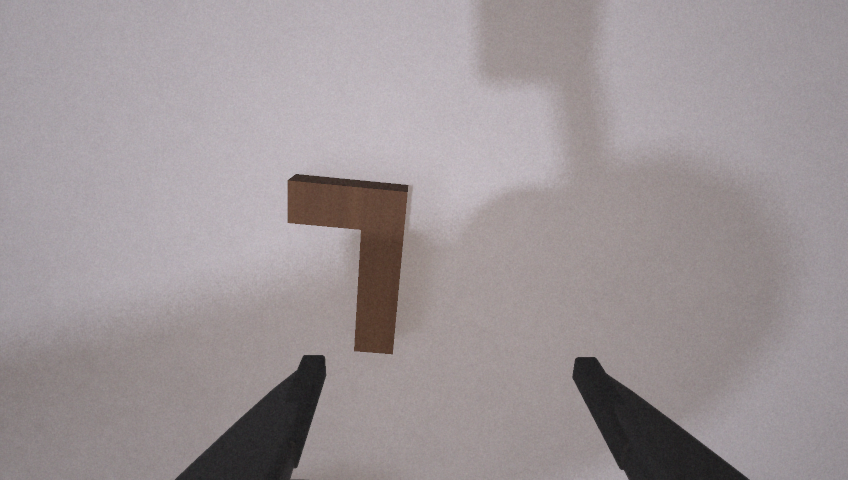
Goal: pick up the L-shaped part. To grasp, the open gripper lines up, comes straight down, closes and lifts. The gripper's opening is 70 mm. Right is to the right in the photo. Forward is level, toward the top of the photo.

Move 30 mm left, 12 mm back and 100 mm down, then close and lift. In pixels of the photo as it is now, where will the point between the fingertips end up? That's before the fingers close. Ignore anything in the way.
(376, 267)

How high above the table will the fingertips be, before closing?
10 mm

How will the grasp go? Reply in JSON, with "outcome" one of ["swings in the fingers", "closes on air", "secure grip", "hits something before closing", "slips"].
{"outcome": "secure grip"}
